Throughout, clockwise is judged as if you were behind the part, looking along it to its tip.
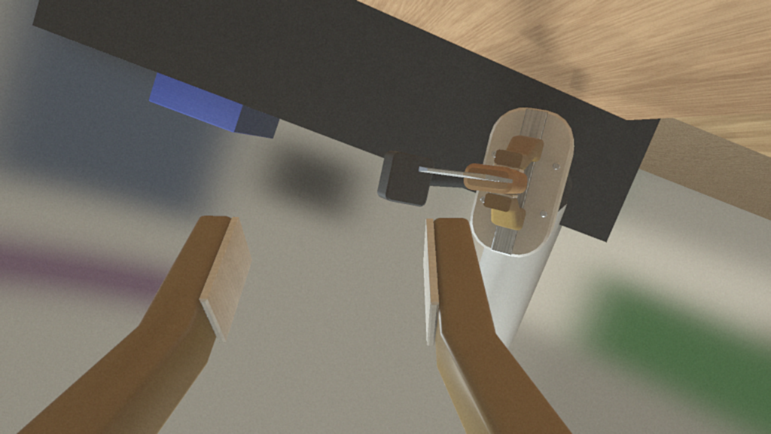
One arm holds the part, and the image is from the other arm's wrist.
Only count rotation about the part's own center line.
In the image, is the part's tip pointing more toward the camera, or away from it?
toward
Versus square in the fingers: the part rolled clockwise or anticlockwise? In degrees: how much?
6 degrees clockwise
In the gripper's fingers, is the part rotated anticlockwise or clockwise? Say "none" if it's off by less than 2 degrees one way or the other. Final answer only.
clockwise
